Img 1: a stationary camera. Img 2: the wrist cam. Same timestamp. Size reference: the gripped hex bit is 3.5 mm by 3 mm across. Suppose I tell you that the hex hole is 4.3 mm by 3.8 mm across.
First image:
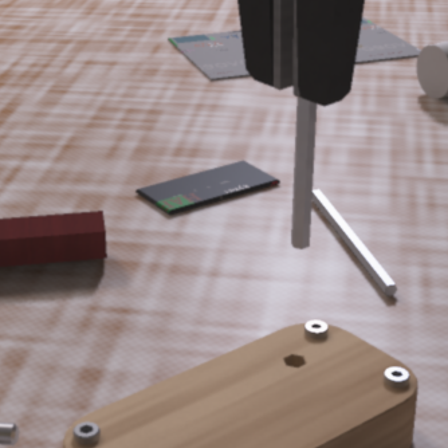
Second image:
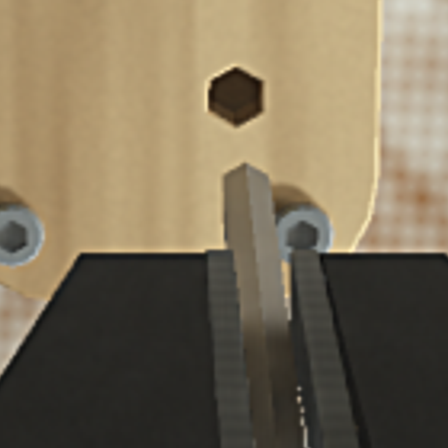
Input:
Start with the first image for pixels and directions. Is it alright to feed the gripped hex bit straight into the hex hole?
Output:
Yes. It's lined up and straight, so guide it straight in.
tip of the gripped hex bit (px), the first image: (300, 245)
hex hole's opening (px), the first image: (294, 360)
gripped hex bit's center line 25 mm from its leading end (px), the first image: (306, 111)
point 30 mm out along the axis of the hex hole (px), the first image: (300, 216)
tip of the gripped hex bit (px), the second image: (245, 187)
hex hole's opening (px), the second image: (235, 96)
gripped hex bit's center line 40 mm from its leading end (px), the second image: (267, 399)
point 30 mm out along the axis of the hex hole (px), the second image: (248, 209)
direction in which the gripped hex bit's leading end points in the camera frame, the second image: [0.00, -0.31, 0.95]
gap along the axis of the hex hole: 24.1 mm
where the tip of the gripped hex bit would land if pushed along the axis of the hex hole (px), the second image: (235, 98)
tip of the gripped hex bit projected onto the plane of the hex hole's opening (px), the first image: (295, 360)
